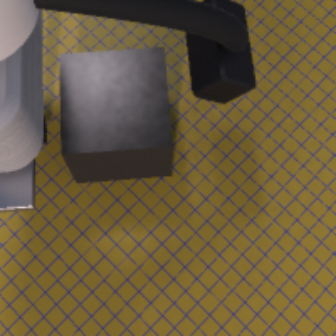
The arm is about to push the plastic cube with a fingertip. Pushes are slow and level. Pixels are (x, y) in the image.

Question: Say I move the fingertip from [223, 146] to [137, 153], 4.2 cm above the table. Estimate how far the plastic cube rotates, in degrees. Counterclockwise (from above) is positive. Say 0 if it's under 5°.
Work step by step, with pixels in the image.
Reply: In the image, it goes mostly left.
The center of mass is at [118, 118]. Projected to the push's height, it's at [116, 109].
The push's line passes below the center of mass.
Pushing left, below the center of mass, turns it clockwise.
Answer: -18
